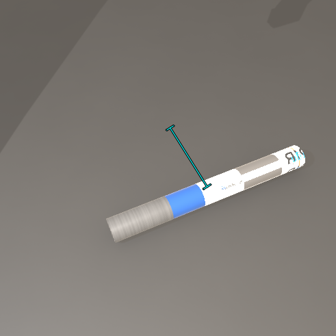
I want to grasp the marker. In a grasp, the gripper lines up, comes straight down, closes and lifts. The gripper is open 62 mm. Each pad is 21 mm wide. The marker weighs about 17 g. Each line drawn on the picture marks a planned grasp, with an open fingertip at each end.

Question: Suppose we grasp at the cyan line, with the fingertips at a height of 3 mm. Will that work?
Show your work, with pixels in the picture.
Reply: Open fingertips: (170, 127) and (207, 186)
Way in: a finger hits the marker at (226, 178).
Answer: No.
